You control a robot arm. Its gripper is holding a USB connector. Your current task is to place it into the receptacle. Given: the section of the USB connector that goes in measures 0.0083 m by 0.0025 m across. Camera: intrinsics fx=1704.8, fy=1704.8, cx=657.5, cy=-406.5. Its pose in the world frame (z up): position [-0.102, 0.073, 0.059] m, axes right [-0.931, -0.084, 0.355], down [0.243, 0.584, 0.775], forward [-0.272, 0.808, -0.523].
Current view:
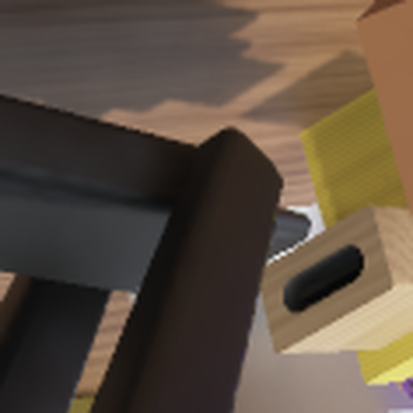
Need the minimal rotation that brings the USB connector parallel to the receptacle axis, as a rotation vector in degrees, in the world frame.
[-6, -4, 0]
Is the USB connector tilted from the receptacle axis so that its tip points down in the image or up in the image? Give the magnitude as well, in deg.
Down, 6°
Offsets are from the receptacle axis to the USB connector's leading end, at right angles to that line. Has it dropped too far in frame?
No
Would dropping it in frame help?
Yes
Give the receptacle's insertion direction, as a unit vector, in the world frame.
[-0.58, 0.82, 0.00]
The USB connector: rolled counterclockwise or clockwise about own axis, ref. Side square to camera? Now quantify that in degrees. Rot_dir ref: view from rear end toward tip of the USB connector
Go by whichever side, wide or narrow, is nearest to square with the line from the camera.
Counterclockwise, 31°
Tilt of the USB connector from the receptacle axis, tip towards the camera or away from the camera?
Towards
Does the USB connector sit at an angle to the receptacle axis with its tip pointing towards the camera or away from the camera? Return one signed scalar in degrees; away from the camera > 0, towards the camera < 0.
-3
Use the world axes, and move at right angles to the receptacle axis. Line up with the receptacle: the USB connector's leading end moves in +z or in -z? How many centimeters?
+z, 0.36 cm
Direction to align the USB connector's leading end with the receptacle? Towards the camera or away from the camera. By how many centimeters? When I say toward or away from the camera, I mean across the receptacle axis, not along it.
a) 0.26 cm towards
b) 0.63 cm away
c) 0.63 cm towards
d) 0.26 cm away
a
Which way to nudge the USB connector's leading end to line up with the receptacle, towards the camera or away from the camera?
Towards
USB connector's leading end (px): (275, 243)
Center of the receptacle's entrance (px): (323, 279)
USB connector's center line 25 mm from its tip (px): (42, 194)
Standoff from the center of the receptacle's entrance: 0.35 cm
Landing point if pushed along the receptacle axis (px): (302, 244)
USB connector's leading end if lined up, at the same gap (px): (296, 278)
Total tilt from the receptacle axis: 7°
